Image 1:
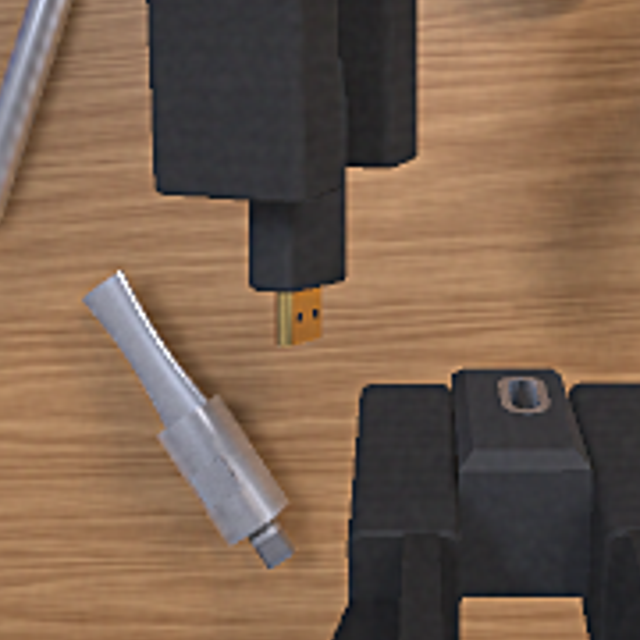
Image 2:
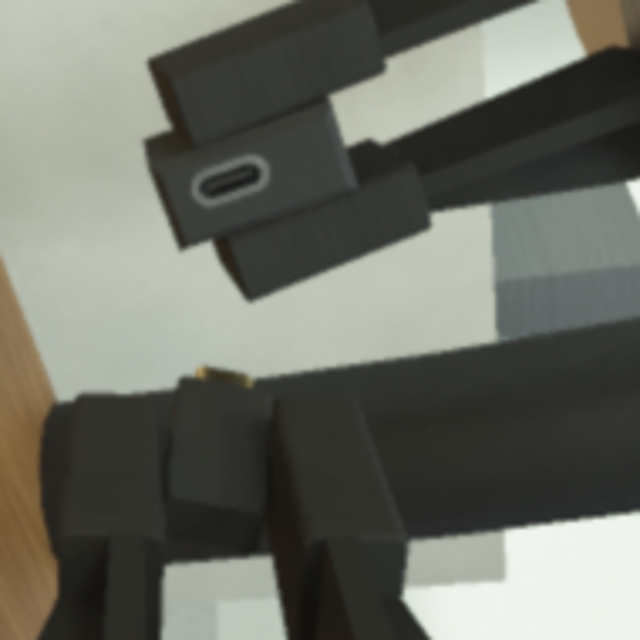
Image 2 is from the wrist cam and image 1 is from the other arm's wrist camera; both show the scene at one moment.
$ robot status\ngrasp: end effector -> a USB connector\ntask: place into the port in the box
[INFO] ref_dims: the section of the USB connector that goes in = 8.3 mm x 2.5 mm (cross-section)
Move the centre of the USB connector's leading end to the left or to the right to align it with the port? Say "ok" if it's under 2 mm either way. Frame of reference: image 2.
right

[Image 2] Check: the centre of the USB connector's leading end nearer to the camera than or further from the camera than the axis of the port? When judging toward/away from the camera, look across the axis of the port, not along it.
further

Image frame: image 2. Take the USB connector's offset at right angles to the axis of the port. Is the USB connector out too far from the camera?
Yes

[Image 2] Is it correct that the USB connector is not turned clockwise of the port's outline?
No

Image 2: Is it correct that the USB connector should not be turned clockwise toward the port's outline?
Yes

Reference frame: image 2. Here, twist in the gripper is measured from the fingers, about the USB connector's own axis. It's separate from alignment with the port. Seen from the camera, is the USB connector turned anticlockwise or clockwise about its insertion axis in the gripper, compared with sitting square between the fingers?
Clockwise

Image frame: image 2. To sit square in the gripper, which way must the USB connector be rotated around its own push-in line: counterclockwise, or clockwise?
It must be rotated counterclockwise, by 7.8 degrees.

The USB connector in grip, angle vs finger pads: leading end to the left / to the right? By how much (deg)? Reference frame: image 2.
right, 6.4 degrees

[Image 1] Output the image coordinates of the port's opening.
(523, 394)

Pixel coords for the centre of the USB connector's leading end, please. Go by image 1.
(299, 341)

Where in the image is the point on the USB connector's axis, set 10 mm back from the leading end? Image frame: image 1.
(299, 261)

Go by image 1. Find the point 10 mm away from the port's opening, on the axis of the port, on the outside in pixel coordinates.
(524, 312)

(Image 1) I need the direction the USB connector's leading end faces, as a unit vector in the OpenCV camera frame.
[0.00, 1.00, 0.05]

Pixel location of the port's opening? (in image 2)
(230, 180)

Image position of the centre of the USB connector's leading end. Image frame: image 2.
(223, 375)

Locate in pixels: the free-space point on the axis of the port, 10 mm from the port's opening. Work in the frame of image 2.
(238, 203)

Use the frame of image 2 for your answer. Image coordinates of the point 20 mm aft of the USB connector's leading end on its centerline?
(217, 452)

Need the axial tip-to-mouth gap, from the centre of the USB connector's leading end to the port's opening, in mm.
3 mm

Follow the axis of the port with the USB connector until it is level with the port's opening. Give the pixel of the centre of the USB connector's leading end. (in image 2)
(221, 366)

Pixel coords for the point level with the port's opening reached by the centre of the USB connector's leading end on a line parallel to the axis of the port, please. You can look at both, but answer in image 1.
(299, 363)
